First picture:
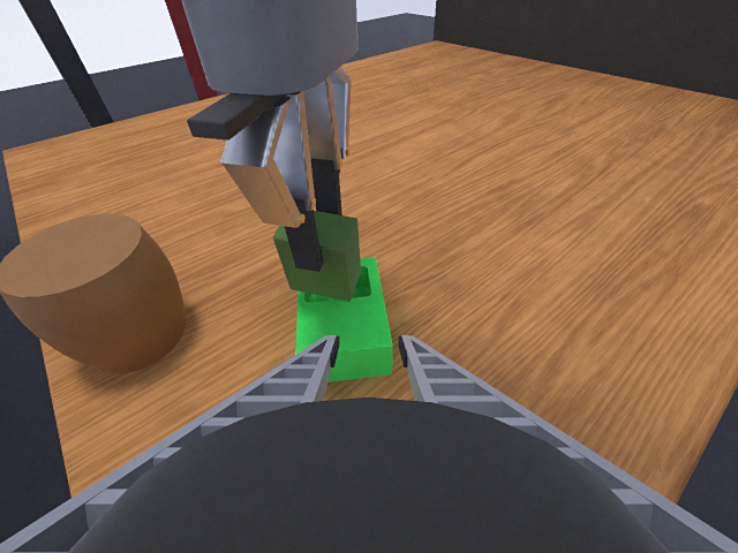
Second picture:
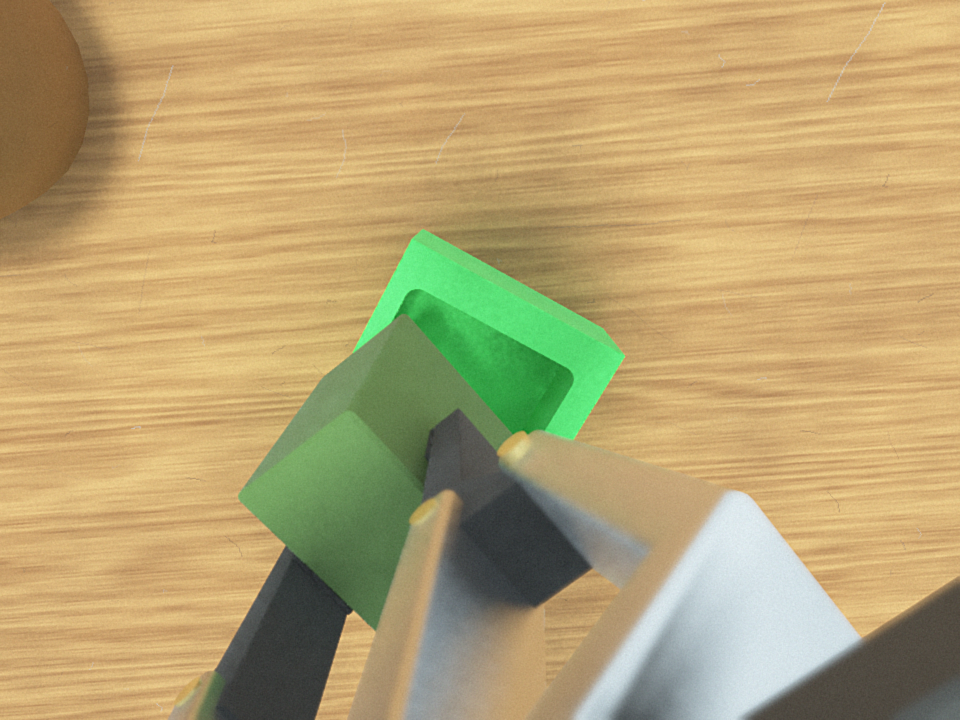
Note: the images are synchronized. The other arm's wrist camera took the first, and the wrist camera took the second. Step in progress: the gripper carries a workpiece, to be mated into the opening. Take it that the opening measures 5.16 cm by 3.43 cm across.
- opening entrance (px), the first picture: (337, 283)
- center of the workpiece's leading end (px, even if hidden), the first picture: (326, 280)
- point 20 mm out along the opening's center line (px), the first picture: (334, 265)
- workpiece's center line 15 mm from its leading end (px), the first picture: (323, 267)
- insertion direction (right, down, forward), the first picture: [0.03, 0.72, 0.70]
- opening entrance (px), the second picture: (466, 383)
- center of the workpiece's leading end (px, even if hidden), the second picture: (422, 412)
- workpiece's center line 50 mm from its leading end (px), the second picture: (383, 526)
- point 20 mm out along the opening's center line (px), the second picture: (464, 406)
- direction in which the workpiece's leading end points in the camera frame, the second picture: [0.08, -0.37, 0.93]
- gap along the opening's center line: 13.4 mm
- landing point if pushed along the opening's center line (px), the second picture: (426, 397)
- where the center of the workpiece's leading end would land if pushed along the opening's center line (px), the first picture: (328, 292)

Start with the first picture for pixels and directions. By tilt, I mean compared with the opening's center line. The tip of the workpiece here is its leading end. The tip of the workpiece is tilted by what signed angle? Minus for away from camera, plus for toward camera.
-8°

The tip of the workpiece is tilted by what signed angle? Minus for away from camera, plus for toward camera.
-8°

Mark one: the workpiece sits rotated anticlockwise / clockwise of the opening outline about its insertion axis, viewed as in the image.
clockwise

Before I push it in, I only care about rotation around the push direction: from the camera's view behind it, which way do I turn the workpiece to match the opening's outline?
Counterclockwise

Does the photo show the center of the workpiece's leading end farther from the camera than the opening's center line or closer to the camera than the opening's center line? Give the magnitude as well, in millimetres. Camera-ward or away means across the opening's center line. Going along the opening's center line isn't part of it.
closer, 8.2 mm

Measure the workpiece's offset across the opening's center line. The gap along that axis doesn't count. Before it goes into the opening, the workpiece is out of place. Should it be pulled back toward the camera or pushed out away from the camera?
Pushed out
